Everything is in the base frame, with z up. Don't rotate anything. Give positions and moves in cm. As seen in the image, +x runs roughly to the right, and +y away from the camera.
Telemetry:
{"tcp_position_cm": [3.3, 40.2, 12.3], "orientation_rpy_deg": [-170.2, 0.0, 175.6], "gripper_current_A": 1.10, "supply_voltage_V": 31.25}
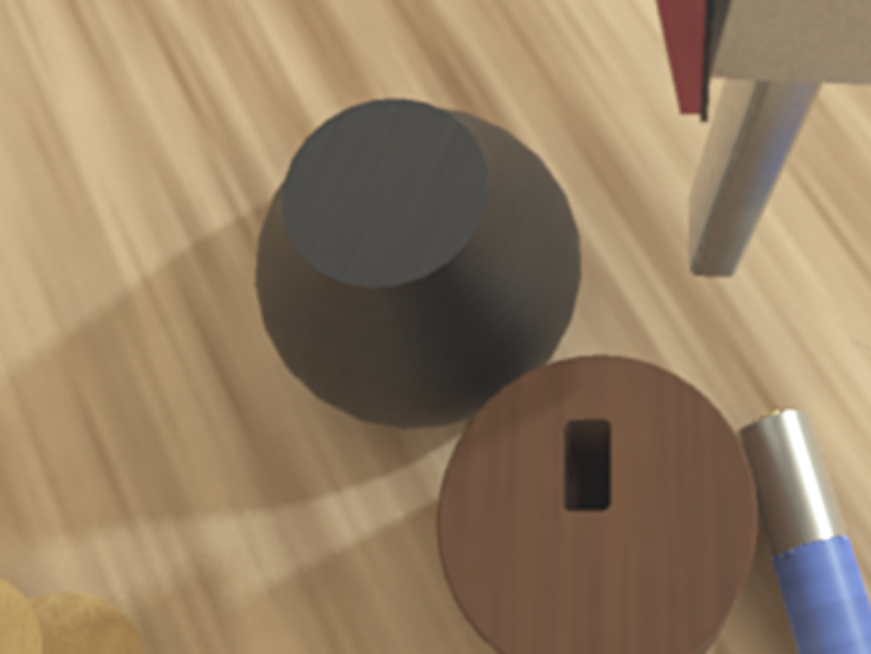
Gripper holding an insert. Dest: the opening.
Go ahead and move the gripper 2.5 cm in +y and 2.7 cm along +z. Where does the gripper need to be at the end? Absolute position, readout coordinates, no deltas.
[3.3, 42.7, 15.0]
